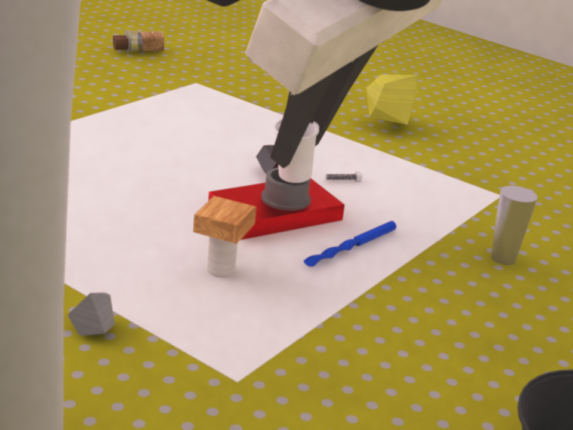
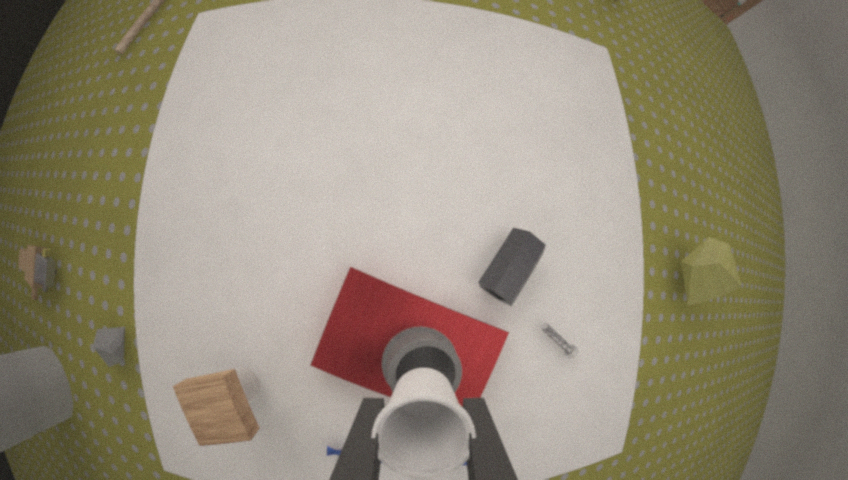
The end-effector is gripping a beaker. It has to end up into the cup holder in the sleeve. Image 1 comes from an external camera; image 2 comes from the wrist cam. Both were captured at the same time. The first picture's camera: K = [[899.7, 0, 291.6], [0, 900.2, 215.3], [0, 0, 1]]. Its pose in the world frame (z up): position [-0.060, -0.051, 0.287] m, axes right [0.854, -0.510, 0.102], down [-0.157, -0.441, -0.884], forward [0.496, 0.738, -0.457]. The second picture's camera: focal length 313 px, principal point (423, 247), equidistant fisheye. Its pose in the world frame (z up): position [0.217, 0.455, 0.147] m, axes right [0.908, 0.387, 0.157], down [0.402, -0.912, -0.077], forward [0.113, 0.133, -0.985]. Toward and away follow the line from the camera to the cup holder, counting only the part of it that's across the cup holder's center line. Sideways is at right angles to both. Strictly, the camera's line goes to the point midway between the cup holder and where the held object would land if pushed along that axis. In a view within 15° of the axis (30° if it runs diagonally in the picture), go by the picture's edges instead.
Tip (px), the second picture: (423, 394)
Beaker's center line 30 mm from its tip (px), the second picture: (423, 430)
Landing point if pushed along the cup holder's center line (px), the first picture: (294, 180)
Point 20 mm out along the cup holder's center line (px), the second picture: (435, 392)

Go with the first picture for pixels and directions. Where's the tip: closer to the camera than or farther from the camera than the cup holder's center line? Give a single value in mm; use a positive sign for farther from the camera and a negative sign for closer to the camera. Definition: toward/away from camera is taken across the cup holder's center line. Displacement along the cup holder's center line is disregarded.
-5.1

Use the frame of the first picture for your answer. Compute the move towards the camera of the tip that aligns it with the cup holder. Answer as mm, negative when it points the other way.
-5.1
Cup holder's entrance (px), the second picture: (425, 375)

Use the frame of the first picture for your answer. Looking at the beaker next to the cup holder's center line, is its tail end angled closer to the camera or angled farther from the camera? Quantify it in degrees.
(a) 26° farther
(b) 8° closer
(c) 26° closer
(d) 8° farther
b
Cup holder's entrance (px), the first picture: (288, 176)
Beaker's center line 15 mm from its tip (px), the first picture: (295, 155)
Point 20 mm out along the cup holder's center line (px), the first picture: (291, 149)
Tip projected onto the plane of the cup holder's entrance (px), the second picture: (421, 390)
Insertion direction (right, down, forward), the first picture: [-0.10, 0.88, 0.46]
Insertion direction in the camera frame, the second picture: [-0.16, 0.08, 0.98]
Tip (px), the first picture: (295, 173)
